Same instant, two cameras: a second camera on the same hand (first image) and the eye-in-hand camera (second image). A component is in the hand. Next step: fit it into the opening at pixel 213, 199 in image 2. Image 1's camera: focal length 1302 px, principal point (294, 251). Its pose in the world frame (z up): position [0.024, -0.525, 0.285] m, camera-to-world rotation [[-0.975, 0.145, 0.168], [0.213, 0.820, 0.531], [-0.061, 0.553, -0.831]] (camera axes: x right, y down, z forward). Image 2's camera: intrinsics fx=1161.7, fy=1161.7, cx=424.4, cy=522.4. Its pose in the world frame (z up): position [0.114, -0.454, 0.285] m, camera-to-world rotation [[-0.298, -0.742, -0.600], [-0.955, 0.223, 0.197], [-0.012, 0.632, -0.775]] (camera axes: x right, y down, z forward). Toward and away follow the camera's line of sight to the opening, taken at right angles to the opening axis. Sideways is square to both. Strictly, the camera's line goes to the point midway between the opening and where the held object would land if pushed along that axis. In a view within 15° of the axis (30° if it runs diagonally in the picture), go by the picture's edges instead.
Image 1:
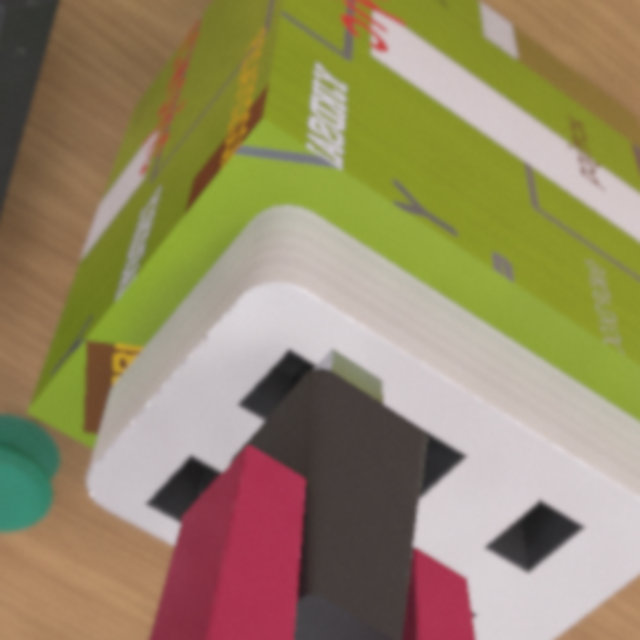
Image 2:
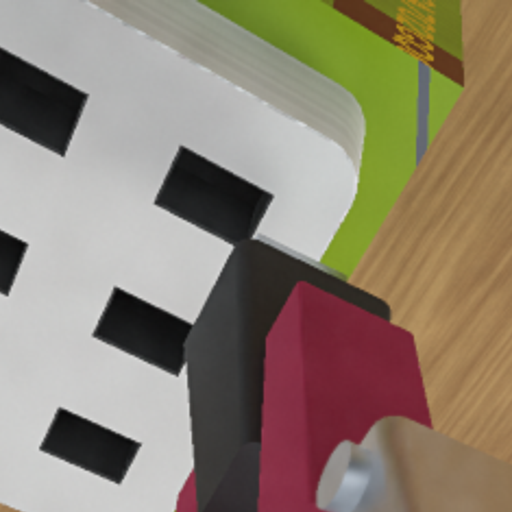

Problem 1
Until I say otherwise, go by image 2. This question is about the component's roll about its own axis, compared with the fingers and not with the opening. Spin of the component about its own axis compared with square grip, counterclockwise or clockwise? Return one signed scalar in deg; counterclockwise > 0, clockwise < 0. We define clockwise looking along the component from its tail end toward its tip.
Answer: 0
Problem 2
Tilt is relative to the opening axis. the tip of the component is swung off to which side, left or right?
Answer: left
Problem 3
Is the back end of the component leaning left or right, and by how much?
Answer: Right, 5°
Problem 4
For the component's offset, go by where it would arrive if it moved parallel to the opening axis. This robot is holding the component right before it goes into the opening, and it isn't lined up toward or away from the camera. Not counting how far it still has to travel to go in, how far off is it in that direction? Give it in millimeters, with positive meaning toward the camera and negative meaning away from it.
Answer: -1.4 mm
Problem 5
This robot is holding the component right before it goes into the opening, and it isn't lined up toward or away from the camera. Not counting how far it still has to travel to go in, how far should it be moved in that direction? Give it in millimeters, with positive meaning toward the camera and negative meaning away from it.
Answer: +1.4 mm
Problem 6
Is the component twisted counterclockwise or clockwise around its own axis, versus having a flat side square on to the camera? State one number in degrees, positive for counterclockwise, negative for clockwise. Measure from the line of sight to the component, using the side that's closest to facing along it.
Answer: -25
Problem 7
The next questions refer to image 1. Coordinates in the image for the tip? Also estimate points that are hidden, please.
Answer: (329, 392)
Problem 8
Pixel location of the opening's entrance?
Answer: (288, 392)
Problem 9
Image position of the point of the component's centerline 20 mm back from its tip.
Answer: (325, 485)
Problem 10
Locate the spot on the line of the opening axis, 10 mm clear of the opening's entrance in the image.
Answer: (284, 437)
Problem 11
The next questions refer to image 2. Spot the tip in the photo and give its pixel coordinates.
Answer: (288, 279)
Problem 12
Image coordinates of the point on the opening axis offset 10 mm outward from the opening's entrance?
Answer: (201, 231)
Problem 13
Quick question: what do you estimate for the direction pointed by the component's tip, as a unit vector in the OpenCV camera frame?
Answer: [-0.08, -0.63, 0.77]
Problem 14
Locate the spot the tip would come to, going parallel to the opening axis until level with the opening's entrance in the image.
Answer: (297, 237)
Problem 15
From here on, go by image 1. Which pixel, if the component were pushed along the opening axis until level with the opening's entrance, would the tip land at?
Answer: (333, 337)
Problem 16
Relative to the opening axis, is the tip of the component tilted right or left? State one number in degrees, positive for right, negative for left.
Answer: 0
